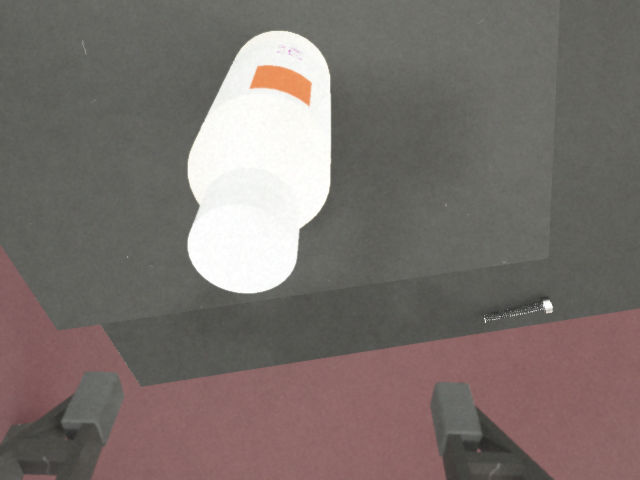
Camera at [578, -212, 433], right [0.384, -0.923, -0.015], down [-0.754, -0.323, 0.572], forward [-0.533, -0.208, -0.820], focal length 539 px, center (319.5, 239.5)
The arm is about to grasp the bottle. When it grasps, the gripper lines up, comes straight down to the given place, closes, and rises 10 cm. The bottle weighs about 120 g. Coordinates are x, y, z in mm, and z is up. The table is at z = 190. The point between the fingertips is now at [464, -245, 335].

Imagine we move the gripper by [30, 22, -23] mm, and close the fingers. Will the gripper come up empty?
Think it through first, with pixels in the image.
Open fingertips: [88, 227] and [402, 237]
Their height above the table: 122 mm
Way in: clear.
The fingers overlap it by 9 mm from their tips.
Width at the pads: 27 mm
Once gripped, the pads press on it head-on.
Weight: about 120 g
Center of mass: [269, 133], 1 mm horizontally from the middle of where it's gripped
The pads can hold that.
Answer: No.
